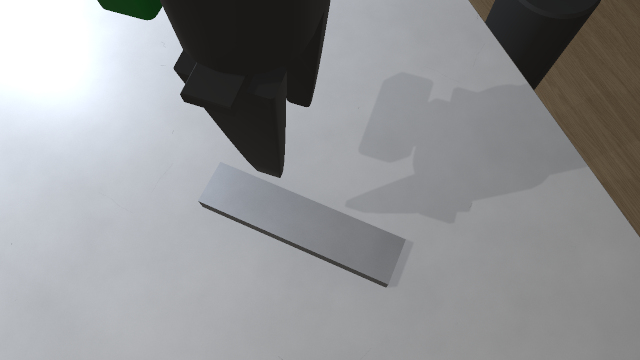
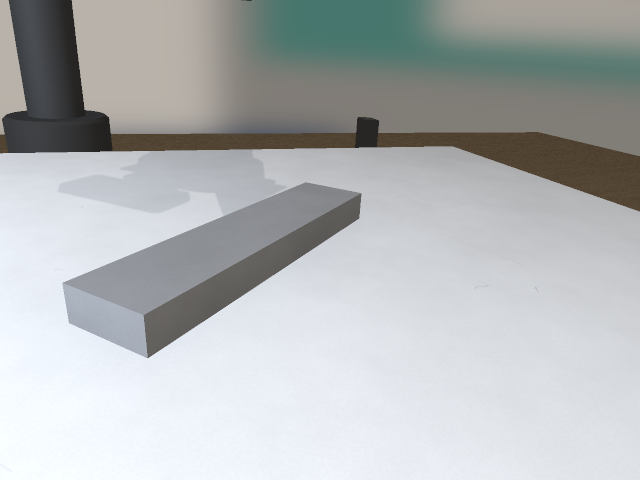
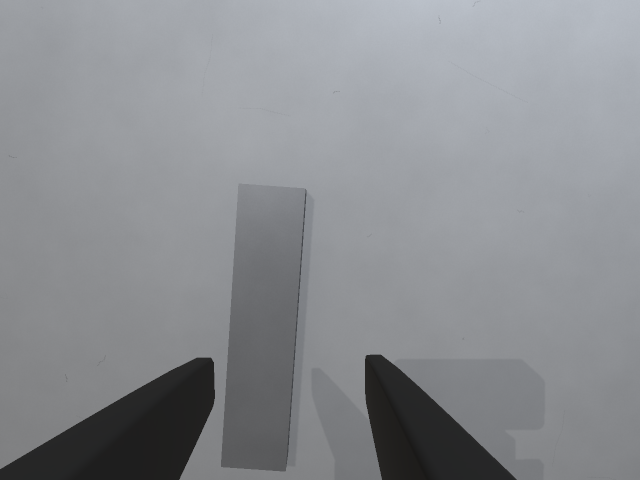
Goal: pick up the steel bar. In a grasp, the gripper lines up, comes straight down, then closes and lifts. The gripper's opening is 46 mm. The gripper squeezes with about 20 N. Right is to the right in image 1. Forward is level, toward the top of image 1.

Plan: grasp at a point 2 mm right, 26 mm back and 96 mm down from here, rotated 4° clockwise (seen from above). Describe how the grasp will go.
It's held firmly, and lifts cleanly.
